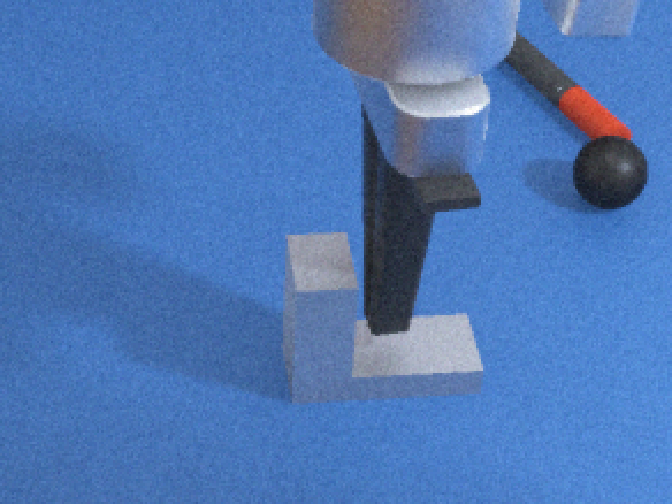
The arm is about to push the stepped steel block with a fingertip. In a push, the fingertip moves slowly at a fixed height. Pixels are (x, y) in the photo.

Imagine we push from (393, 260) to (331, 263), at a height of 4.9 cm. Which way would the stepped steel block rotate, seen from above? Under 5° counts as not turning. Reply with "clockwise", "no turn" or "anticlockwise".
anticlockwise
